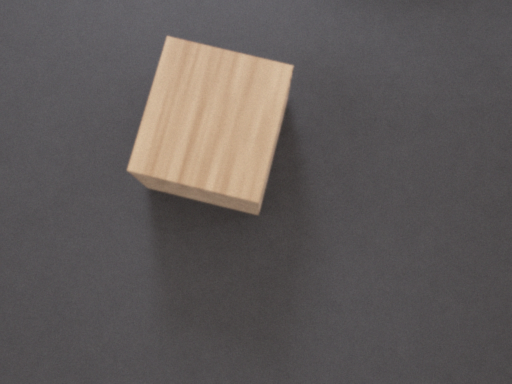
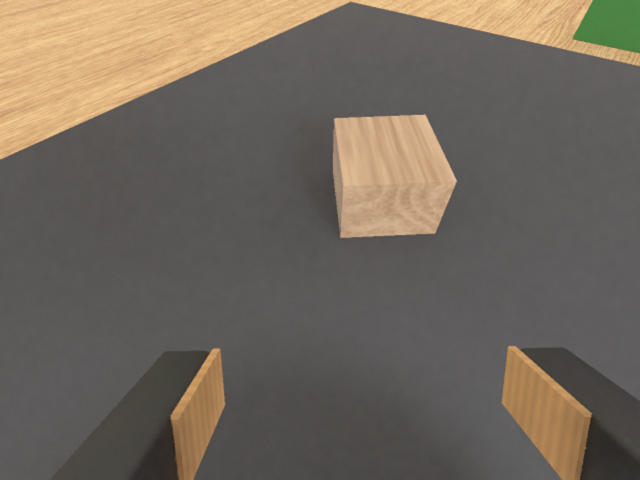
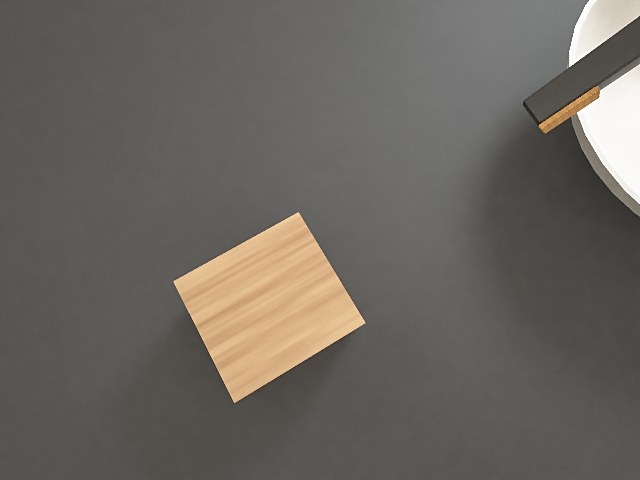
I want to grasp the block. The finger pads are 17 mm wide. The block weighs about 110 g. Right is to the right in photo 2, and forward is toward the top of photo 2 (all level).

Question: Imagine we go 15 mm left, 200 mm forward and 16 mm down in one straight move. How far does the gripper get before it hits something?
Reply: All the way
